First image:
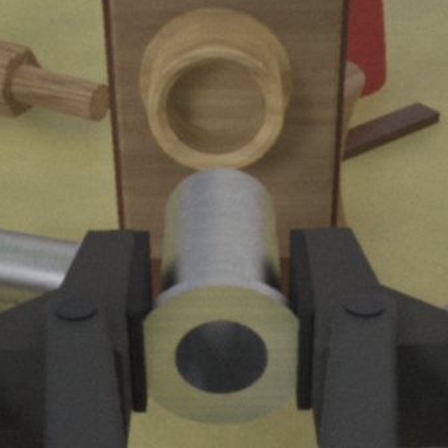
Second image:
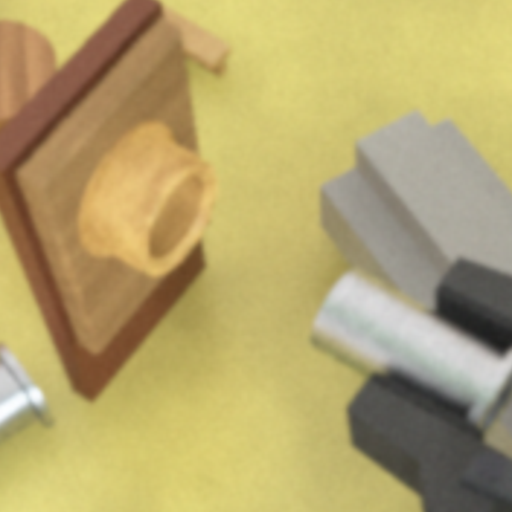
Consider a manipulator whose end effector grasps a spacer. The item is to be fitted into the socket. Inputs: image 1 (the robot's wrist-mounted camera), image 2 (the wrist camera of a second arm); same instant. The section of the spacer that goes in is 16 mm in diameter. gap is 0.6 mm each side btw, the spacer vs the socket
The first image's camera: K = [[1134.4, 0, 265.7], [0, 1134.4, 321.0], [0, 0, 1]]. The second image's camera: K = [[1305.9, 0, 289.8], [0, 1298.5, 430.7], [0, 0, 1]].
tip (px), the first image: [220, 216]
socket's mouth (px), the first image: [216, 113]
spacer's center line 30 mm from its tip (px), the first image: [221, 342]
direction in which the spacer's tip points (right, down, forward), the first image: [-0.04, -0.59, 0.81]
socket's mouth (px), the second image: [181, 220]
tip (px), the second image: [335, 308]
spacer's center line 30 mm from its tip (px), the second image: [483, 394]
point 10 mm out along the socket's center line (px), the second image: [226, 246]
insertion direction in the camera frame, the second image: [-0.82, -0.51, 0.26]
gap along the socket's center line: 33 mm
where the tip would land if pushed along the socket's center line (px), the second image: [183, 219]
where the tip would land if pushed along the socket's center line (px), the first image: [218, 114]
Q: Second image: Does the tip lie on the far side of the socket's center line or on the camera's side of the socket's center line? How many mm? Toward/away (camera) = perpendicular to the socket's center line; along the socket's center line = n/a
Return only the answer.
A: 0 mm
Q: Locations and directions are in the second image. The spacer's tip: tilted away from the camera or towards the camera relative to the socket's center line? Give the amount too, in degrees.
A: 0°
